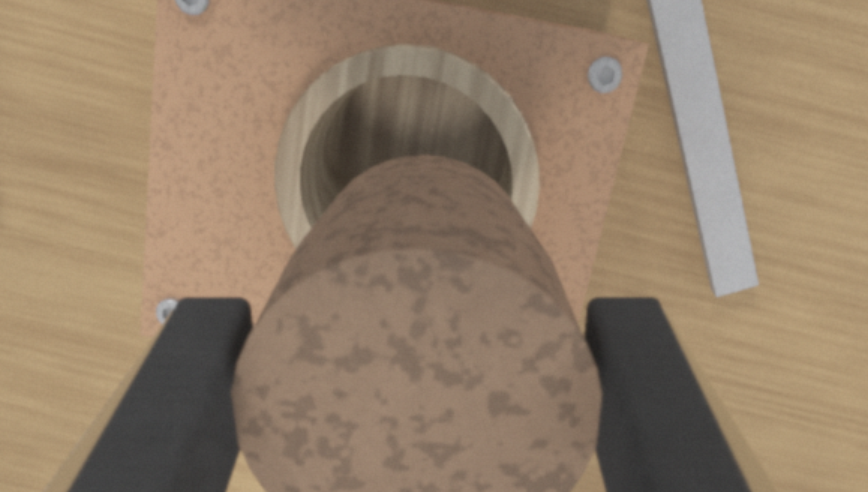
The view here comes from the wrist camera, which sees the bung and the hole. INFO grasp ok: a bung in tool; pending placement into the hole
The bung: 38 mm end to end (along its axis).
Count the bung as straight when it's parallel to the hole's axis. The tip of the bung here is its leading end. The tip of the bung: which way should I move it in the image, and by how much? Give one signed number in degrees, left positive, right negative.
-3°

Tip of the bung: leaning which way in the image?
Left
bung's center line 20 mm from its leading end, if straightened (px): [412, 307]
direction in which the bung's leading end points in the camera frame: [0.00, -0.50, 0.87]

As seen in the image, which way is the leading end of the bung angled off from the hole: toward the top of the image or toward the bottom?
top
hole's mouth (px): [405, 186]
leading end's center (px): [423, 258]
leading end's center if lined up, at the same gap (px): [390, 223]
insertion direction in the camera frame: [0.04, -0.37, 0.93]
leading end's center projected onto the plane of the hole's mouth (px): [433, 216]

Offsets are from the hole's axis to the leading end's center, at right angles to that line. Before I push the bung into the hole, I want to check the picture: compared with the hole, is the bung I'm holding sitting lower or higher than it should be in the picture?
lower

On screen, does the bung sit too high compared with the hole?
No
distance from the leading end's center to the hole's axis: 6.4 mm
